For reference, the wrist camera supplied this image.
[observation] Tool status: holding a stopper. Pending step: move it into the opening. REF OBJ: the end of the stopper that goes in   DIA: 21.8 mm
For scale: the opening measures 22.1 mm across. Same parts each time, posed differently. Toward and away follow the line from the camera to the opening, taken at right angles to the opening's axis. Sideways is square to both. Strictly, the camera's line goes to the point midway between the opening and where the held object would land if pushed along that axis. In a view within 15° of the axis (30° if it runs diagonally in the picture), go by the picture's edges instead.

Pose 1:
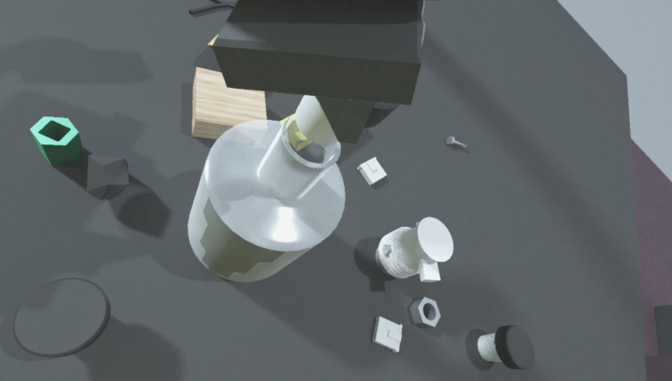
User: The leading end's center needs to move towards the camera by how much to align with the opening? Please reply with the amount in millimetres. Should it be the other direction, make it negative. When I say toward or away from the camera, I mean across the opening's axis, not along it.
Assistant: -2.3
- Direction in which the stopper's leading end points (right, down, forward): [-0.49, 0.38, 0.78]

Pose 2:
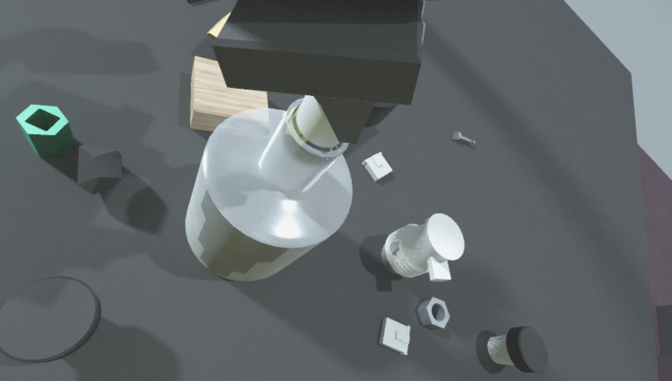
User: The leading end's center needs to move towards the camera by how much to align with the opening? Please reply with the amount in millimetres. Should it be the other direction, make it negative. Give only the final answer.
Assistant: 0.0
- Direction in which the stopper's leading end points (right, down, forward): [-0.46, 0.42, 0.78]

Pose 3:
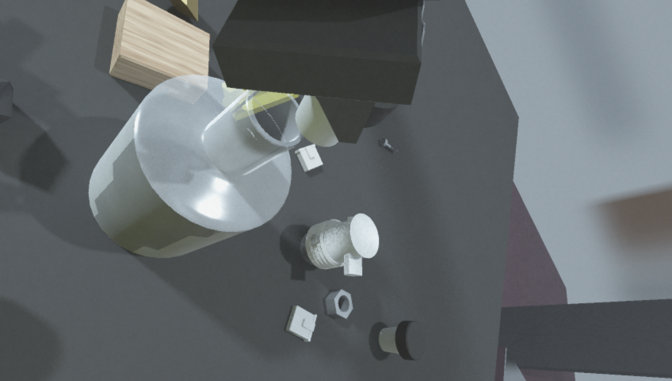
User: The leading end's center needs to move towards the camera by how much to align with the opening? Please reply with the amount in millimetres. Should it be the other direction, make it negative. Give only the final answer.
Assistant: +6.5
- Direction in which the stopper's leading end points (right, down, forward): [-0.49, 0.40, 0.77]

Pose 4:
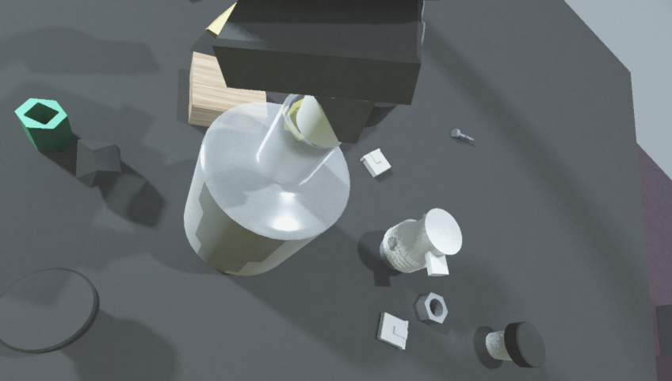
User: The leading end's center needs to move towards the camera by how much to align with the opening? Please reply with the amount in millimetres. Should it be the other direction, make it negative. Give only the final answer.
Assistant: -2.2
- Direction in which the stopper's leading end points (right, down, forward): [-0.46, 0.42, 0.78]

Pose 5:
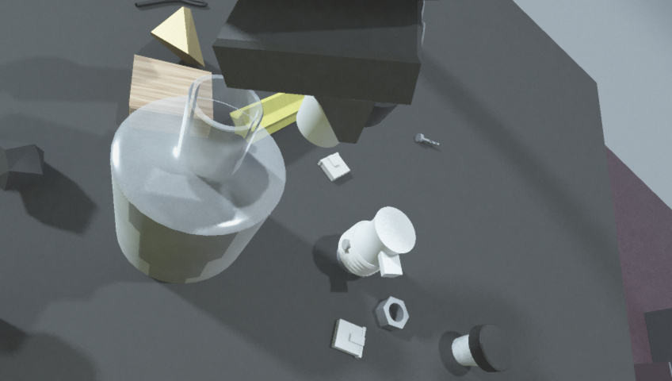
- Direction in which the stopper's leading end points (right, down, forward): [-0.46, 0.42, 0.78]

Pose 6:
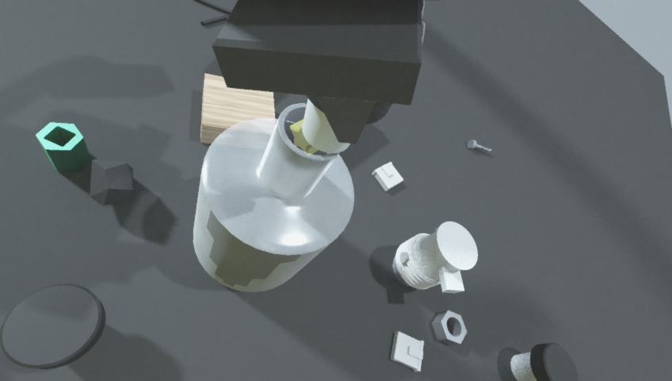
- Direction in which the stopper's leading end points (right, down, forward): [-0.31, 0.52, 0.79]

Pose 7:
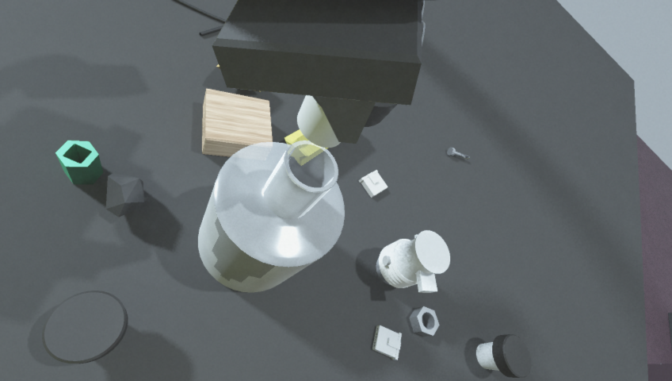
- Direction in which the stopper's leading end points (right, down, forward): [-0.44, 0.42, 0.79]

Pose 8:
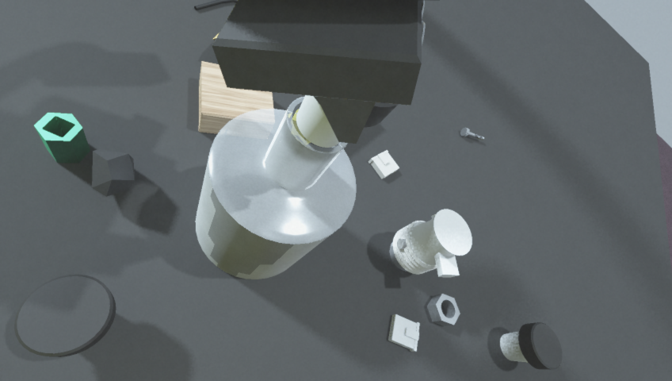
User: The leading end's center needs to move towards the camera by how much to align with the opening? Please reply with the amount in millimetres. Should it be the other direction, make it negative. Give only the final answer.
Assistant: -2.5
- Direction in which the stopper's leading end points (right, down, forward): [-0.46, 0.42, 0.78]
